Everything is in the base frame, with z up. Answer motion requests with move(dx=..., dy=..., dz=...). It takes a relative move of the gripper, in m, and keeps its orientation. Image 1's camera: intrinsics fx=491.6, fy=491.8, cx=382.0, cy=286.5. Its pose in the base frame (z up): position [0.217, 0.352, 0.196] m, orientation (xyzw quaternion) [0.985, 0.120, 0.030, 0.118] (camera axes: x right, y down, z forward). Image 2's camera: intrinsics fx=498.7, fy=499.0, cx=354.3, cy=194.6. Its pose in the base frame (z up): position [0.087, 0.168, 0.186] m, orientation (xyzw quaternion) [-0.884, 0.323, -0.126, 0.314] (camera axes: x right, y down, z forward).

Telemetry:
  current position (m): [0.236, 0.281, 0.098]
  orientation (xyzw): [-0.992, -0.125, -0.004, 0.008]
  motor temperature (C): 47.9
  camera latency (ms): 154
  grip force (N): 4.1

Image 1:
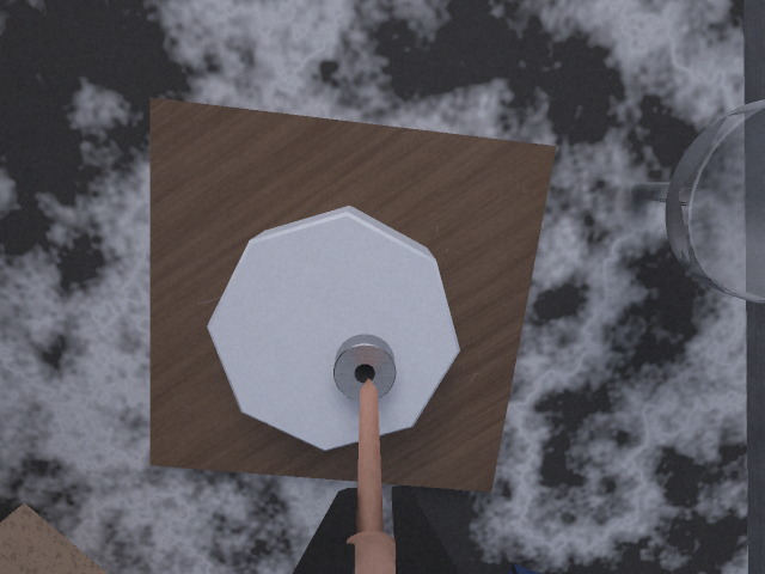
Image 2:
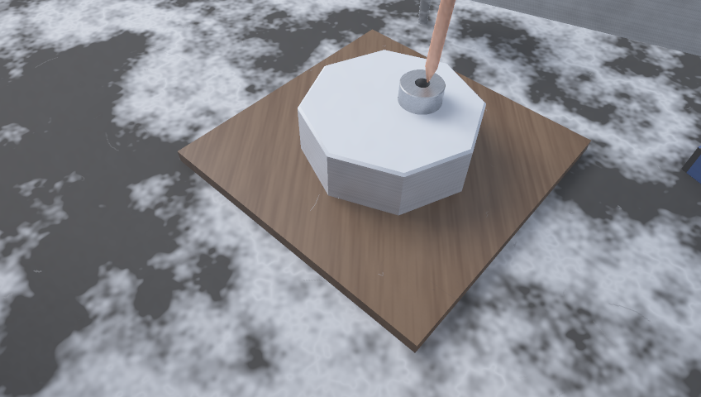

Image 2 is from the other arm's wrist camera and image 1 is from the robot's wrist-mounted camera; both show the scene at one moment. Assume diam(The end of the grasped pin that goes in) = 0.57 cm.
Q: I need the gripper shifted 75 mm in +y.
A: move(dx=0.000, dy=0.075, dz=0.000)
